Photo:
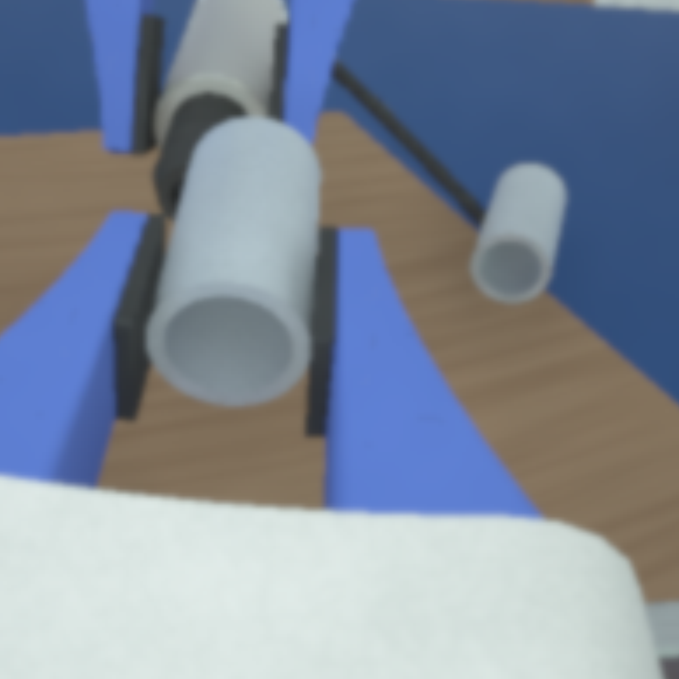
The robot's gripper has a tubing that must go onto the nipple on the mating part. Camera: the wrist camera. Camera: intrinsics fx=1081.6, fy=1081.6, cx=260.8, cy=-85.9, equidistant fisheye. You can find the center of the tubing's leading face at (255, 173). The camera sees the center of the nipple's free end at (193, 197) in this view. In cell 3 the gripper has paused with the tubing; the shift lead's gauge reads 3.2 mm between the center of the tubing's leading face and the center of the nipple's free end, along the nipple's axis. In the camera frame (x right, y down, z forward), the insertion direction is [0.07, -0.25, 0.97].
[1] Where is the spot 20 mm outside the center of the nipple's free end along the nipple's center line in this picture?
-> (174, 269)

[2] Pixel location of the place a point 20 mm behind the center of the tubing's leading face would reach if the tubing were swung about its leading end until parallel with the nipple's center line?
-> (243, 245)

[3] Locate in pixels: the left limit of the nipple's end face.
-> (157, 189)

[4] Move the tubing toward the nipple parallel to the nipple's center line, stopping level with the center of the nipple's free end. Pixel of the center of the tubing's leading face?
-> (256, 162)

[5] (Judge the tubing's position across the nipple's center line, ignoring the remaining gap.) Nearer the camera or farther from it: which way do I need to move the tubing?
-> Farther from it.

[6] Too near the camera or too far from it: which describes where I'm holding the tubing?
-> Too near the camera.

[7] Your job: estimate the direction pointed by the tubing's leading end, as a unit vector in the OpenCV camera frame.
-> [0.07, -0.29, 0.95]

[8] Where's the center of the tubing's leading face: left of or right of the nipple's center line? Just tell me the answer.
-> right

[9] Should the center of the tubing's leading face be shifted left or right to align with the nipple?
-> left

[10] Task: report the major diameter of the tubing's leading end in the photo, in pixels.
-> 129

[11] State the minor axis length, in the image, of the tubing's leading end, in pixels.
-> 109
